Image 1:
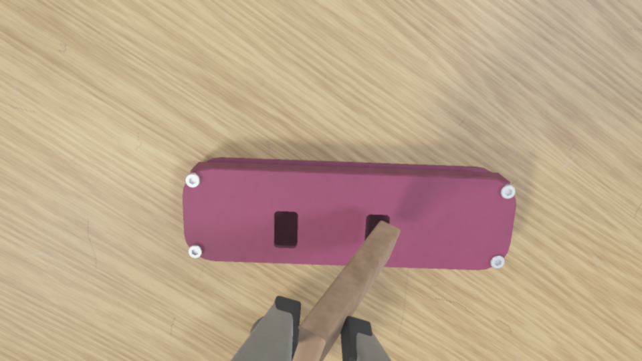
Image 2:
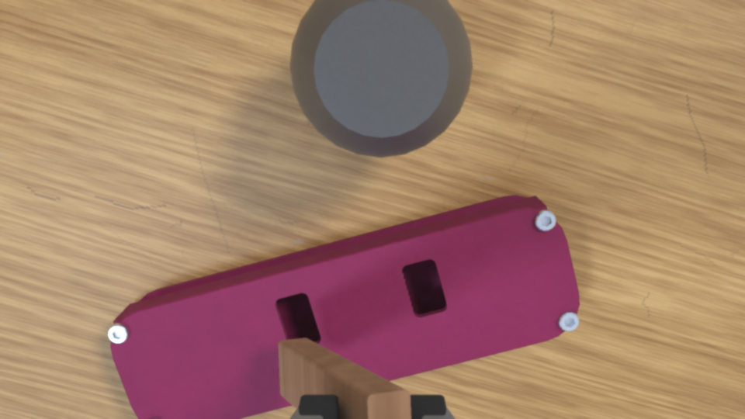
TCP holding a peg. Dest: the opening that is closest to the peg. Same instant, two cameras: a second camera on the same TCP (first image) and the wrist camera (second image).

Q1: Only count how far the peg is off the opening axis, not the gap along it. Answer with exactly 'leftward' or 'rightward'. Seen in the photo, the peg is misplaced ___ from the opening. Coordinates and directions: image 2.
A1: rightward
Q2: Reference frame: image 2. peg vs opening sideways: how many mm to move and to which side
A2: 2.7 mm, left
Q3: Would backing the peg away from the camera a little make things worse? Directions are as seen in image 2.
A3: Yes
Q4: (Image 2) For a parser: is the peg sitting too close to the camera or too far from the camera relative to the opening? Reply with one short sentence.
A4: It is too far from the camera.
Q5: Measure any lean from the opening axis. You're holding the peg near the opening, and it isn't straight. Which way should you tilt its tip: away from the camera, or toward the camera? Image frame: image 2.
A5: toward
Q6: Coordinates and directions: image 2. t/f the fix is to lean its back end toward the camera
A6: false
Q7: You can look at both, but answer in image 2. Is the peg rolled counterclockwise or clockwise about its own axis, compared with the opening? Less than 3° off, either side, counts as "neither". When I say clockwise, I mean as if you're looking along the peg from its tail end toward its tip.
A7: clockwise
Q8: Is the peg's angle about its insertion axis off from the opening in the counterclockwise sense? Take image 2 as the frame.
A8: No.
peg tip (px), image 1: (384, 240)
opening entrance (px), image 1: (377, 233)
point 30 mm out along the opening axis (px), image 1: (384, 260)
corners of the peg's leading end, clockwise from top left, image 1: (380, 219), (401, 229), (388, 260), (368, 250)
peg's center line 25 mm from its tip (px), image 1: (363, 269)
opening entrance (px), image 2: (298, 321)
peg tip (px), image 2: (294, 367)
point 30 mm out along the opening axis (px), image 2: (287, 360)
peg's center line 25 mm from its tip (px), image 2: (319, 384)
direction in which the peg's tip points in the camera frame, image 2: [-0.36, 0.02, 0.93]
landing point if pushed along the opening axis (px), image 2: (302, 337)
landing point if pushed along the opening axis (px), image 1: (378, 221)
